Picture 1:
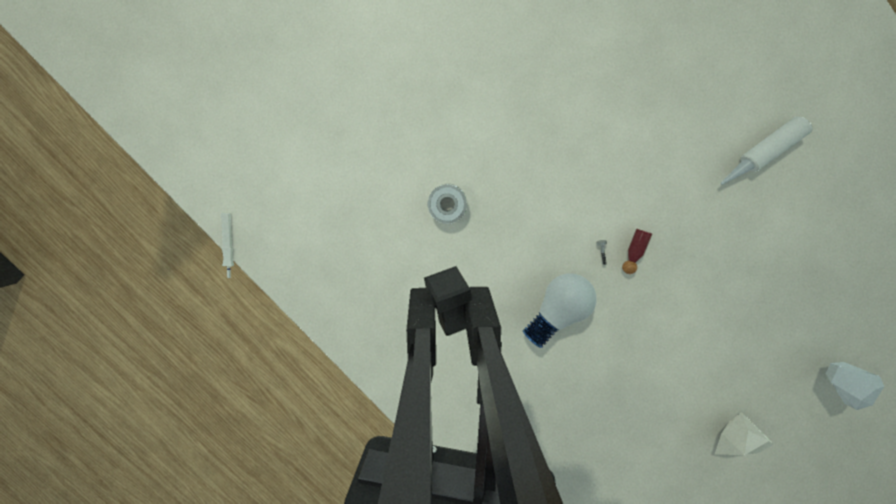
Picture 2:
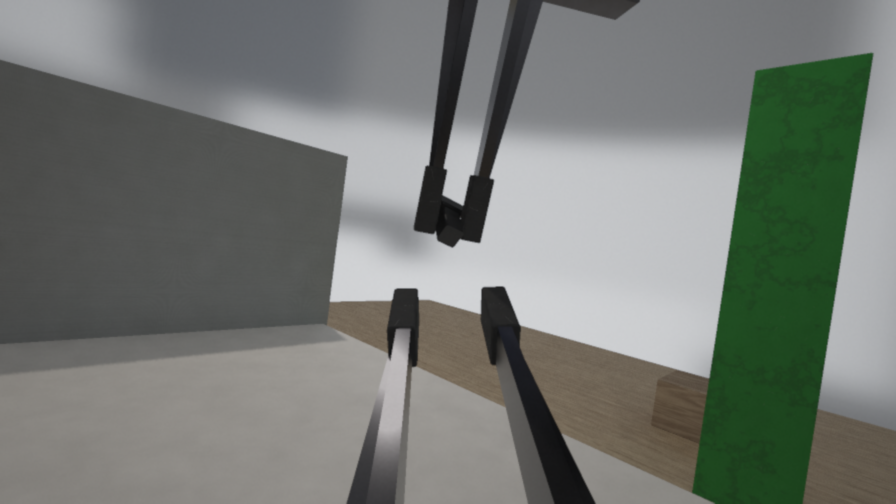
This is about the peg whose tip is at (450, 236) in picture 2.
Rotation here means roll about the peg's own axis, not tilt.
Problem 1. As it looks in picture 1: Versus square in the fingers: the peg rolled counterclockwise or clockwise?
Counterclockwise
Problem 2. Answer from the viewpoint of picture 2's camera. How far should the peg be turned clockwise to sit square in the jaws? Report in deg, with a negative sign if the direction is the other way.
-20.0
